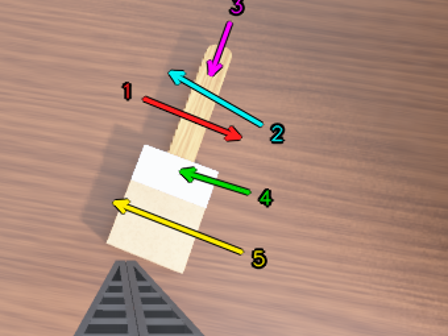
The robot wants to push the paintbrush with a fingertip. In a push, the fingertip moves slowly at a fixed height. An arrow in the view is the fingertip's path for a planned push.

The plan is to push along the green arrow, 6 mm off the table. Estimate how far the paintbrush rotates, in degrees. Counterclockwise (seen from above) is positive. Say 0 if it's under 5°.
0
